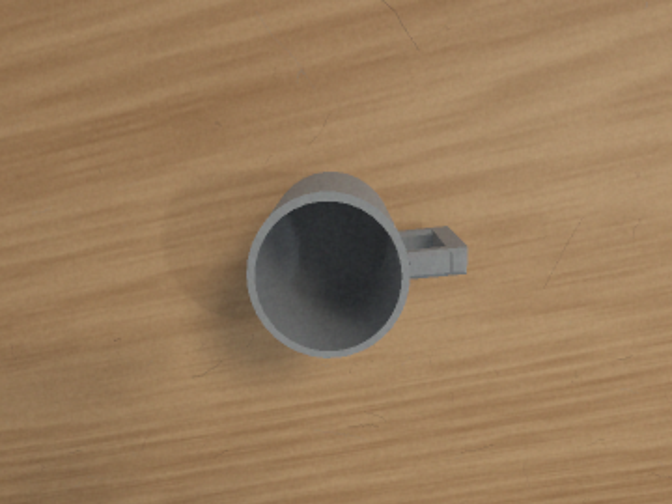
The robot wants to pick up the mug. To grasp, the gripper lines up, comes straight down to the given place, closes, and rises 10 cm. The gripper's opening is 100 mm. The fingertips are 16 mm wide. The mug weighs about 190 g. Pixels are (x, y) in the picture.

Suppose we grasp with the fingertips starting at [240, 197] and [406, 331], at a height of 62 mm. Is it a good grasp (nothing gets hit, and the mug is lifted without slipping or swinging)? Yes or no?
Yes
